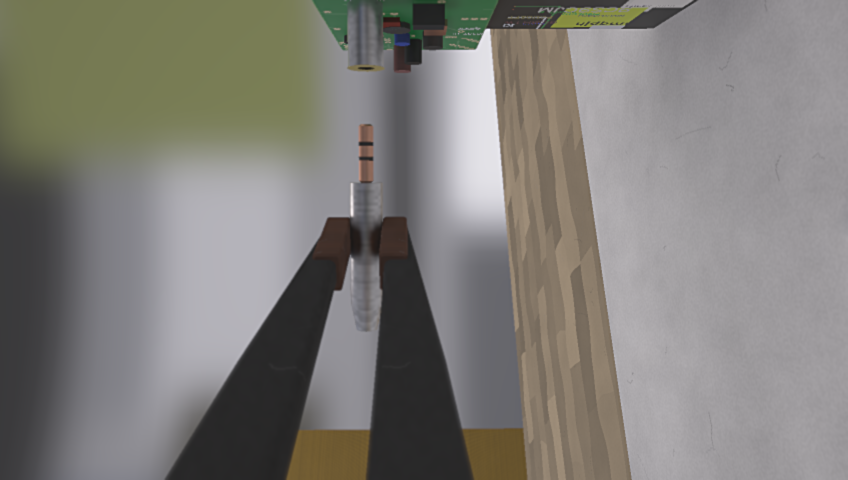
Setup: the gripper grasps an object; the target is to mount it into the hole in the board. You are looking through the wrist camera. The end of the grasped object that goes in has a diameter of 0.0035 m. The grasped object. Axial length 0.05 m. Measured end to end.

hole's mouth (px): (366, 68)
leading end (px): (365, 124)
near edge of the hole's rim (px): (365, 66)
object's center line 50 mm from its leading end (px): (366, 327)
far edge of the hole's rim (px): (366, 69)
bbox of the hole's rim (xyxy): [357, 66, 374, 69]
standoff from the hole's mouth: 14 mm
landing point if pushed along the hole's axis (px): (365, 65)
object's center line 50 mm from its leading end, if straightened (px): (369, 327)
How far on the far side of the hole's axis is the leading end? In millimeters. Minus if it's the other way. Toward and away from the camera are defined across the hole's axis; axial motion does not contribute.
-3
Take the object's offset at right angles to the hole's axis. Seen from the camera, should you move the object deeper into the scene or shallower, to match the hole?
Deeper
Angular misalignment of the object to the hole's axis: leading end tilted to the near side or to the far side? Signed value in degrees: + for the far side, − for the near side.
-1
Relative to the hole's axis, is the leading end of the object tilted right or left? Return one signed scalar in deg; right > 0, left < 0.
1
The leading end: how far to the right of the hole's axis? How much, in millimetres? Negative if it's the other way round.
0
